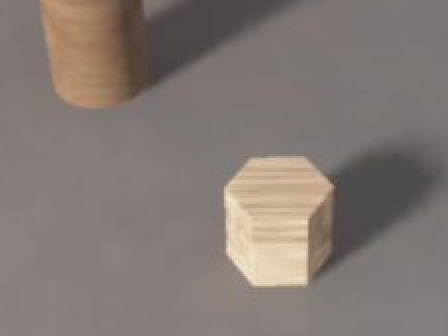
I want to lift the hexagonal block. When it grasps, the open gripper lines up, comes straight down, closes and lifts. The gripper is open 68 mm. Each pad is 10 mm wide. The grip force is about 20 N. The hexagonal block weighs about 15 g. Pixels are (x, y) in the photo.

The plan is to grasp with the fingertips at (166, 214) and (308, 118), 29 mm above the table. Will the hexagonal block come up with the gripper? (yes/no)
no
